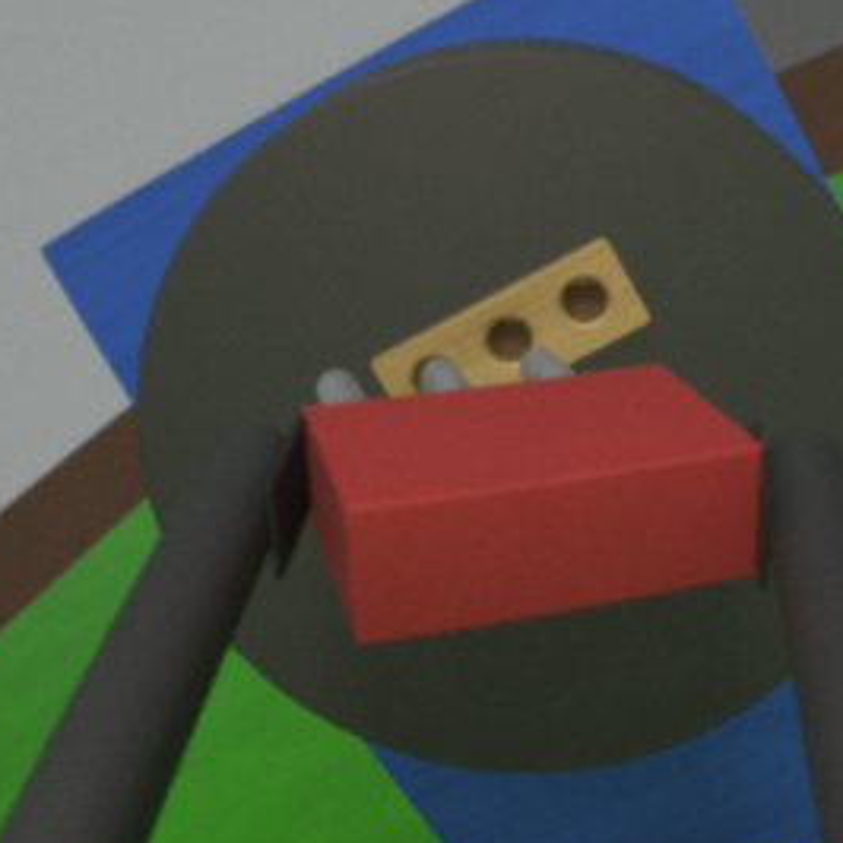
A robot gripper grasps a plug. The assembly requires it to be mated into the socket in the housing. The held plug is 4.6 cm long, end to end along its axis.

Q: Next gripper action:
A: Tilt the plug's tail end 17.5° to the left, pivoting on its tip. Roll it 27.5° anticlockwise, as seen from its tail end. Shift the plug 8.1 mm to the right and 4.1 mm away from the viewer. Then push it straight in.
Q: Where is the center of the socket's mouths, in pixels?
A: (509, 342)
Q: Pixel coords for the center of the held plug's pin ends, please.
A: (439, 377)
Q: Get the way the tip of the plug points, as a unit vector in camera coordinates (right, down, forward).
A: [-0.37, -0.17, 0.91]
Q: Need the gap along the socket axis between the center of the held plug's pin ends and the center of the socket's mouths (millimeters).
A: 31.7 mm
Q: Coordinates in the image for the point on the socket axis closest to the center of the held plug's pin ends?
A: (503, 421)
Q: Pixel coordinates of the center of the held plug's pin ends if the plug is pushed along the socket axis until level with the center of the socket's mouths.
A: (456, 304)
